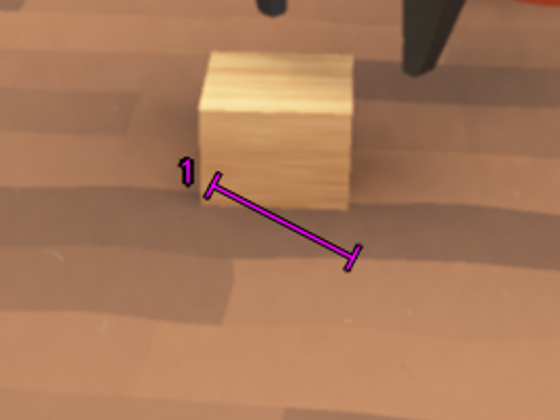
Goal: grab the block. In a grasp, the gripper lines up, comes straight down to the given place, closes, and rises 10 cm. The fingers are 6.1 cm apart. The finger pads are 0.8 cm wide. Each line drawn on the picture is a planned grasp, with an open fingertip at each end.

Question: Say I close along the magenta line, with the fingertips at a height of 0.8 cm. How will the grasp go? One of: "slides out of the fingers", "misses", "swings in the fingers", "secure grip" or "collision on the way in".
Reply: collision on the way in
